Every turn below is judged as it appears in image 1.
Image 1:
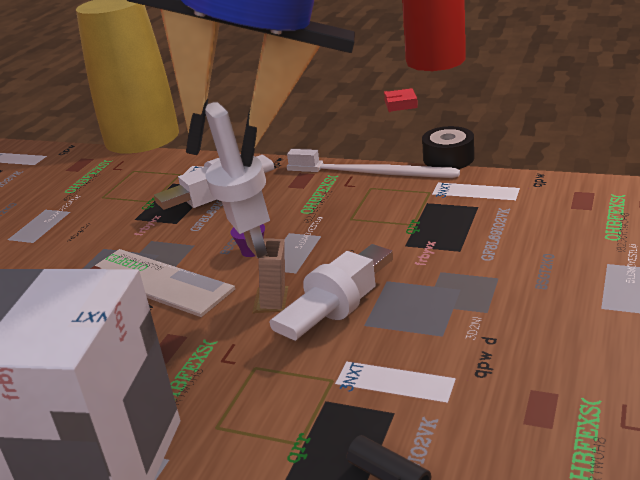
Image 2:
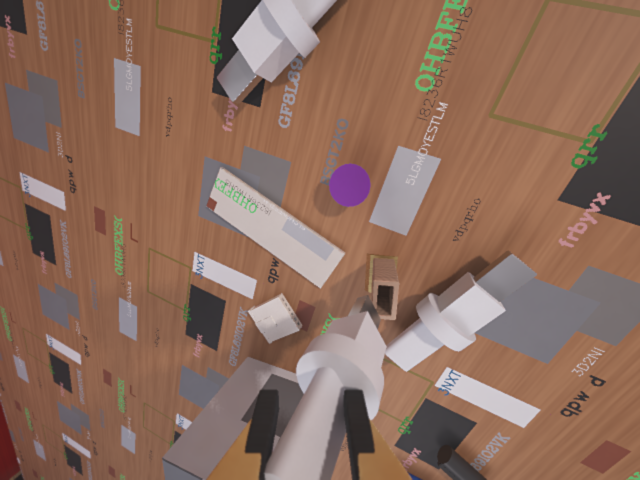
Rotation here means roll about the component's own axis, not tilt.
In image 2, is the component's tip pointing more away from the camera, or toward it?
Away

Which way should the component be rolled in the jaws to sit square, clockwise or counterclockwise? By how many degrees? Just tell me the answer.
Clockwise, 31 deg

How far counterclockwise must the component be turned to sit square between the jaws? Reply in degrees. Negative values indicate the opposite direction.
-31
